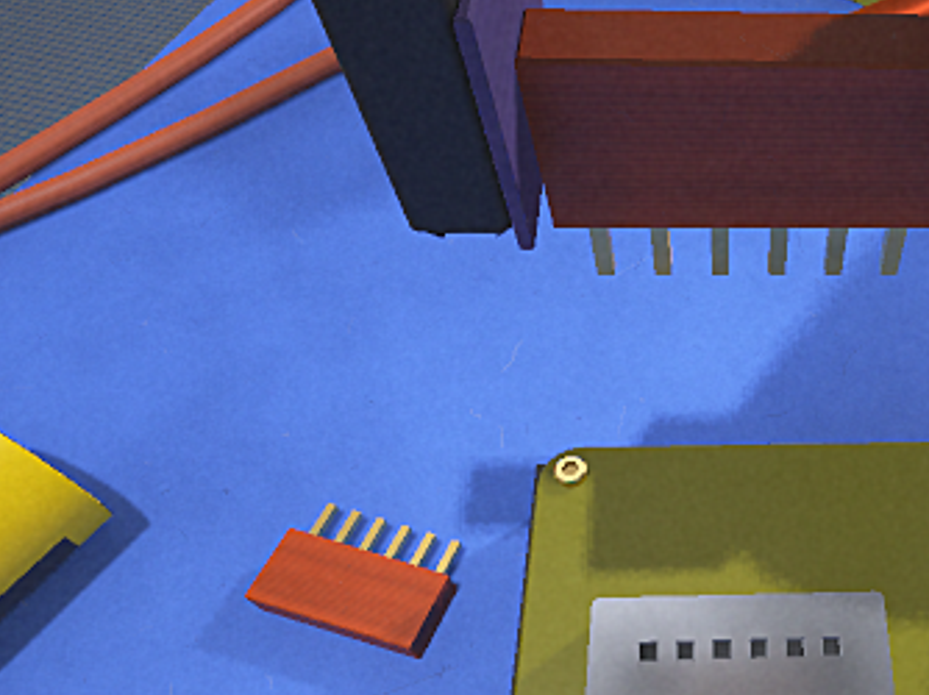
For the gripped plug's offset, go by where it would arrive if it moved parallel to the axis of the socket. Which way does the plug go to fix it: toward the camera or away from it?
Toward the camera, 16.5 mm.

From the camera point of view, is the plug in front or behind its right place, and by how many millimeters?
Behind, 16.5 mm

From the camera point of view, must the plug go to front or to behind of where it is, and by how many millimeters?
To front, 16.5 mm
